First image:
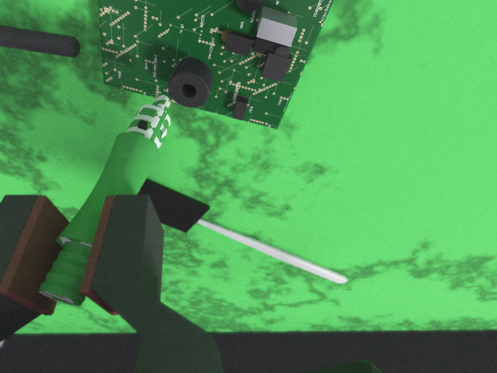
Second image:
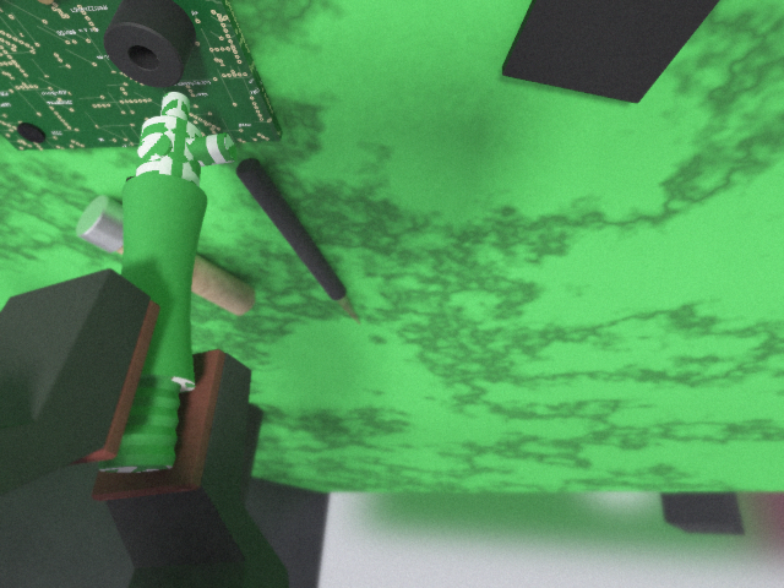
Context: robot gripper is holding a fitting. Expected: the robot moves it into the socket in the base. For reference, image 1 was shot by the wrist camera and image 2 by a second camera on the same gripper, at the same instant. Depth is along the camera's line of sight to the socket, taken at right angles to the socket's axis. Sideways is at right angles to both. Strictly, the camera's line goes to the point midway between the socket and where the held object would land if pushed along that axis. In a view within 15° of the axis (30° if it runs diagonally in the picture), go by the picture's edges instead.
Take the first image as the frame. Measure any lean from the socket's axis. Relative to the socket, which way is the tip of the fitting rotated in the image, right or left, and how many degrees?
Right, 4 degrees

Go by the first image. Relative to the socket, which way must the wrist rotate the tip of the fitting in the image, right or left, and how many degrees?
Left, 4 degrees

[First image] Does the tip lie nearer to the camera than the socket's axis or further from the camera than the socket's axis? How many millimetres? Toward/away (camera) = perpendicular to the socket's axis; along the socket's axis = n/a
further, 5.1 mm

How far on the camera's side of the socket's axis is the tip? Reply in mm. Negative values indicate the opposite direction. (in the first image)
-5.1

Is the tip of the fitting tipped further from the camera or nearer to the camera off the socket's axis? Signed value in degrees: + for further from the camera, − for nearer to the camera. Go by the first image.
-10
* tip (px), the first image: (163, 99)
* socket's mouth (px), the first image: (188, 91)
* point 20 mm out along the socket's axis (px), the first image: (175, 127)
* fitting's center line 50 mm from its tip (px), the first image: (96, 228)
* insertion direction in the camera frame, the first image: [0.08, -0.73, 0.67]
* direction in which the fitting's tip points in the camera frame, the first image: [0.21, -0.80, 0.57]
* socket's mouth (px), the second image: (143, 58)
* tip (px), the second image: (176, 100)
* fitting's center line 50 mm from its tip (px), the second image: (149, 347)
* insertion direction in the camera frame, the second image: [0.09, -0.87, 0.48]
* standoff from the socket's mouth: 3.2 mm
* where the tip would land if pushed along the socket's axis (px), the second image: (181, 89)
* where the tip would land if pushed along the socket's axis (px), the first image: (165, 94)
